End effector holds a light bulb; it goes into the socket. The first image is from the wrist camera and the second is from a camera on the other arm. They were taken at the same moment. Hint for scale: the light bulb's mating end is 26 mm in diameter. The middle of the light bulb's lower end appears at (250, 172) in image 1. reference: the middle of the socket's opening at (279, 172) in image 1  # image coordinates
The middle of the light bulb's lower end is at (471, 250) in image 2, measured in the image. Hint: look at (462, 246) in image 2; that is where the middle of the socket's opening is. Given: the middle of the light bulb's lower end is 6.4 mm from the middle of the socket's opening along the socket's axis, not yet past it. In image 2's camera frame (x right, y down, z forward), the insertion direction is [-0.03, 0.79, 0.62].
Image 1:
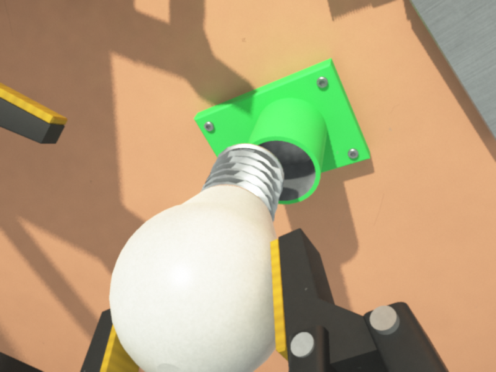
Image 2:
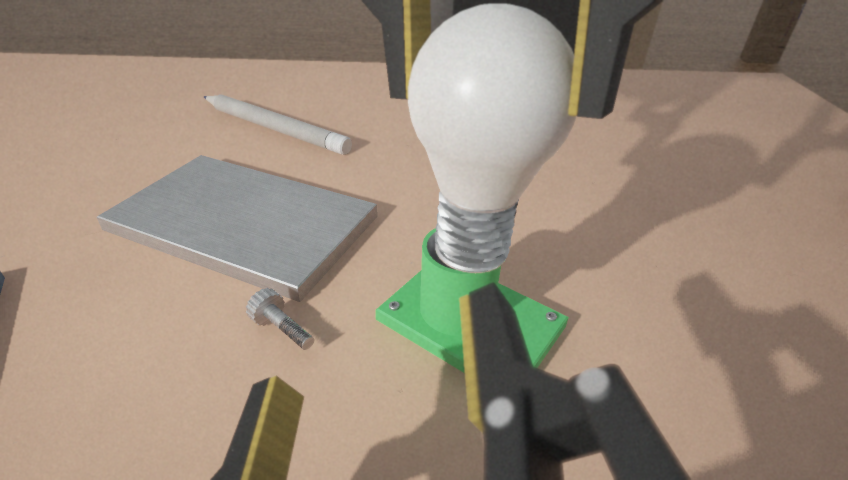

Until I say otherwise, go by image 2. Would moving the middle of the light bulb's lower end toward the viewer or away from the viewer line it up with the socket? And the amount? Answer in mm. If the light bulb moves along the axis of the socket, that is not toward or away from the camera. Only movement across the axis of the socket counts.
away, 9.6 mm

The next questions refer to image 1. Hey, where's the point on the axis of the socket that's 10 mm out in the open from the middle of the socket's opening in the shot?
(274, 187)

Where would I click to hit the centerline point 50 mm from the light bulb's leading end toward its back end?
(209, 276)

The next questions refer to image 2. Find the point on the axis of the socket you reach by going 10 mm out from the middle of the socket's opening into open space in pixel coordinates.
(464, 225)

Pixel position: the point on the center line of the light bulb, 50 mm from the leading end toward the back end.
(490, 114)

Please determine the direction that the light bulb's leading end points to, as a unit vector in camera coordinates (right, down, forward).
[-0.05, 0.79, 0.62]

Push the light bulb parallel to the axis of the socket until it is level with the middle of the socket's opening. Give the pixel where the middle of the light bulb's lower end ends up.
(469, 264)

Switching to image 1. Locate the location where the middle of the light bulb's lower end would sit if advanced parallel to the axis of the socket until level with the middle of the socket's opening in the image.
(253, 162)

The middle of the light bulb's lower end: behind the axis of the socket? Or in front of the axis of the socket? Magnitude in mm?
in front, 0.3 mm

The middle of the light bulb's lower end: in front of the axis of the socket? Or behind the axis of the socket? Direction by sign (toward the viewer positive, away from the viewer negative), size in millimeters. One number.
0.3

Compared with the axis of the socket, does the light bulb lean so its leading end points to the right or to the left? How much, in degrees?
0 degrees
